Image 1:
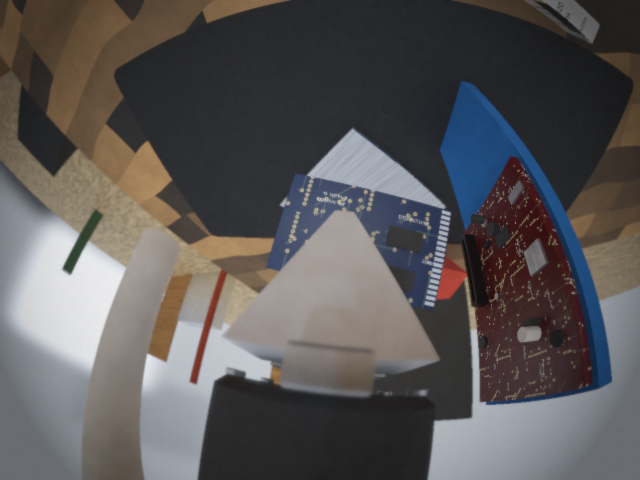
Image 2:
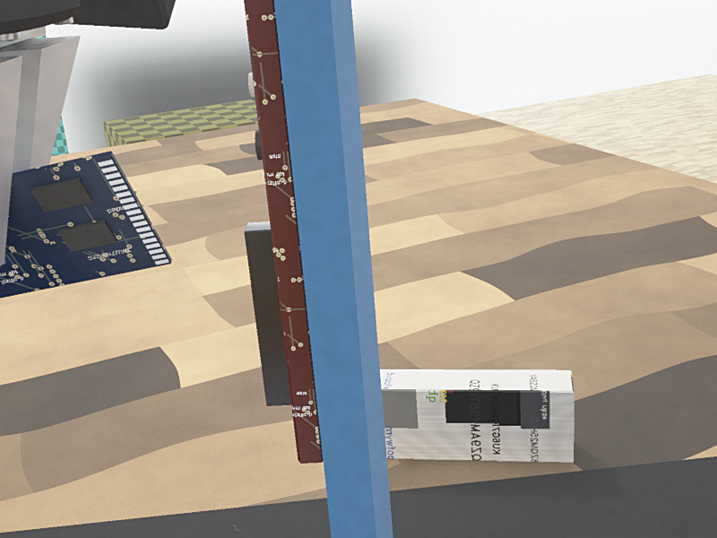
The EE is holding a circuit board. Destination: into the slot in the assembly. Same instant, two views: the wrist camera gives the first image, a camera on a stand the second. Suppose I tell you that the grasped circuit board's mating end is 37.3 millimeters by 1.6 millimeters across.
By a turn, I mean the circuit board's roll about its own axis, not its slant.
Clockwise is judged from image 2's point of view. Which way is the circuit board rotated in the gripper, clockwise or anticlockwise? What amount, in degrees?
24° anticlockwise
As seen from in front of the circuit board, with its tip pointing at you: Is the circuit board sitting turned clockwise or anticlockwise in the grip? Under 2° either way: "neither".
Anticlockwise
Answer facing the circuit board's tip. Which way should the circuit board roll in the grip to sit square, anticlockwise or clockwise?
Clockwise
